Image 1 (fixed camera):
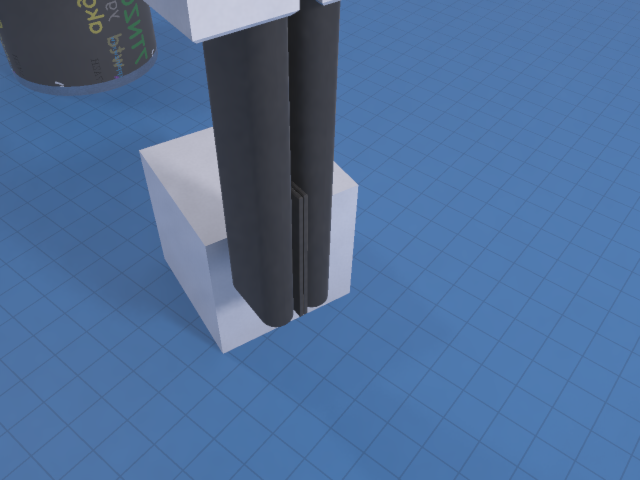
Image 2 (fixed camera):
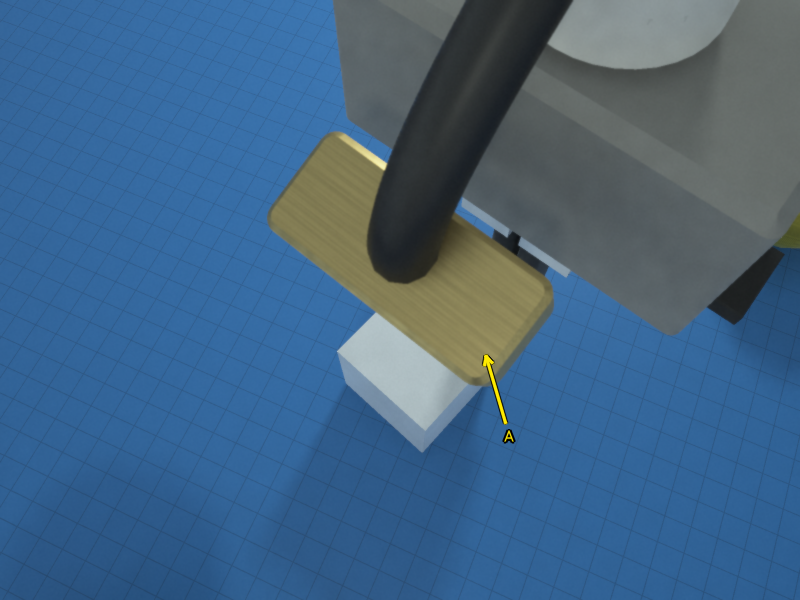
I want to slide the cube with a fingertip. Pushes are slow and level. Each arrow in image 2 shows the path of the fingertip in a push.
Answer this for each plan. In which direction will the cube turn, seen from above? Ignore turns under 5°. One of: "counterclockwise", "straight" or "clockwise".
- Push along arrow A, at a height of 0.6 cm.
counterclockwise
